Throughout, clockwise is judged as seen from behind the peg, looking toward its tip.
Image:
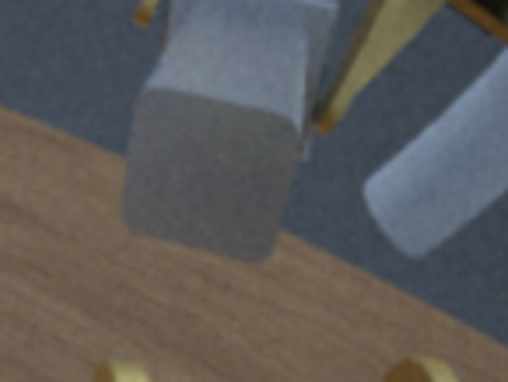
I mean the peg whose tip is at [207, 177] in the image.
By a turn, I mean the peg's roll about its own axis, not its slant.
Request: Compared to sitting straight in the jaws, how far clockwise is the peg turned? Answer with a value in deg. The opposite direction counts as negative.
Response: +19
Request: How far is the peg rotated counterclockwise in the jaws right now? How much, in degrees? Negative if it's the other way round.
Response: -19
